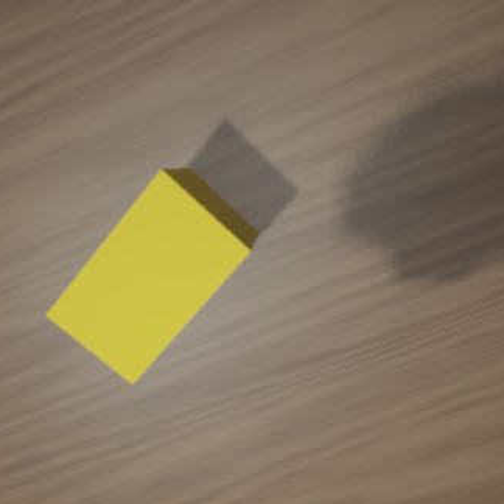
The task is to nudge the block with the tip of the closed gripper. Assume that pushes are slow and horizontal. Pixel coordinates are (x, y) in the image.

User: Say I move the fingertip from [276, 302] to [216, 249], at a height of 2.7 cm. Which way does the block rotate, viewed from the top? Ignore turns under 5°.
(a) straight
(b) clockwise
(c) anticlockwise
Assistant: c
